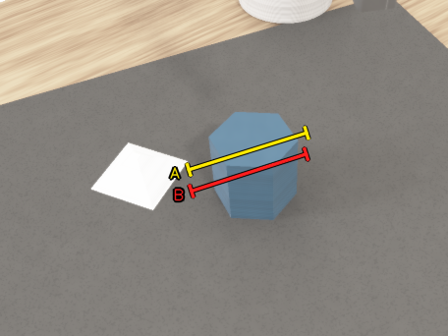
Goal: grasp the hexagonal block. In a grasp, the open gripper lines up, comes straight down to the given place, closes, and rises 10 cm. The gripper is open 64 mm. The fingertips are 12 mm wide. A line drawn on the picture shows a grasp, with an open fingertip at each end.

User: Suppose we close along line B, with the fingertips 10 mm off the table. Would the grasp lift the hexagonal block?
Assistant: Yes
